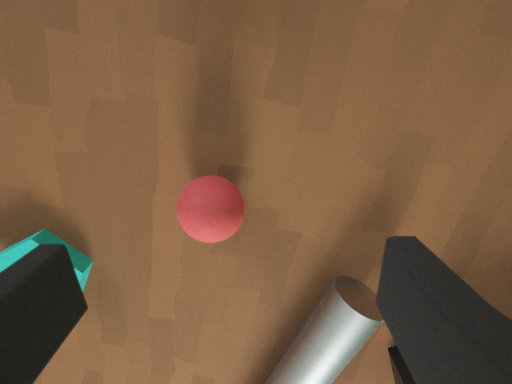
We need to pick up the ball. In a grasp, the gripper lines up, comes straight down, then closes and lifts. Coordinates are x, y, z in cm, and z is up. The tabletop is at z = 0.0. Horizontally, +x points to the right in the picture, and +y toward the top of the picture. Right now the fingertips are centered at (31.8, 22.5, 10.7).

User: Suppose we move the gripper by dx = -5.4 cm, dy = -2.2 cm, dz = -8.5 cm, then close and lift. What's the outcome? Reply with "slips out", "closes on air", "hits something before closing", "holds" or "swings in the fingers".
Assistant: hits something before closing
